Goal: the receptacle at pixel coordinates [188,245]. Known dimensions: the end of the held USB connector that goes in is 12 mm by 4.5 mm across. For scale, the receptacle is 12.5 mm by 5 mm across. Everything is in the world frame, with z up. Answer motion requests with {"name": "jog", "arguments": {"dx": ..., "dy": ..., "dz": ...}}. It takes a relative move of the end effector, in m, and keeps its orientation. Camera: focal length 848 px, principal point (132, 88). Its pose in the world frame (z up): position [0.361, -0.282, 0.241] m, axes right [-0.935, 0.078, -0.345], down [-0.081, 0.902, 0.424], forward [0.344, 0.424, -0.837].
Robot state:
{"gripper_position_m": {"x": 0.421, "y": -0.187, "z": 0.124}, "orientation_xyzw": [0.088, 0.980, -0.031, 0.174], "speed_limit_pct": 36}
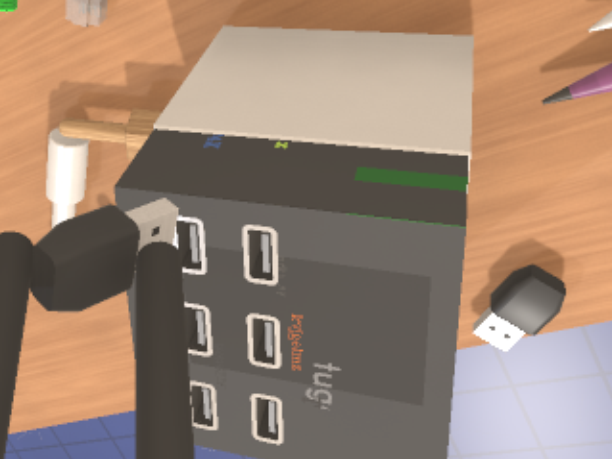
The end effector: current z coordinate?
0.124 m

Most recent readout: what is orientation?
[0.088, 0.980, -0.031, 0.174]
